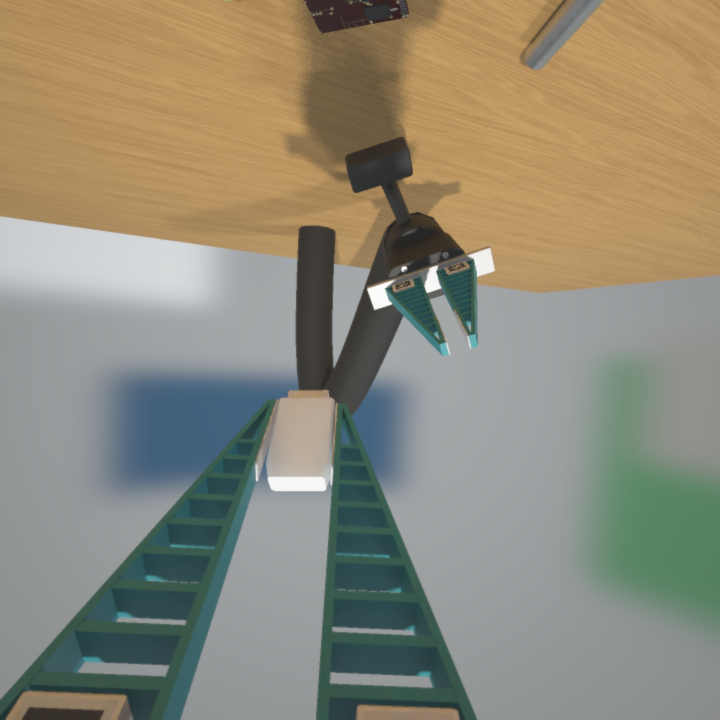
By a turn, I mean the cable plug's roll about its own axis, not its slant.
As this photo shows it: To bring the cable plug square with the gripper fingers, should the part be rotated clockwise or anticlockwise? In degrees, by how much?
Clockwise, 6 degrees
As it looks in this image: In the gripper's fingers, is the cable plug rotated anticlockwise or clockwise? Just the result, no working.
Anticlockwise
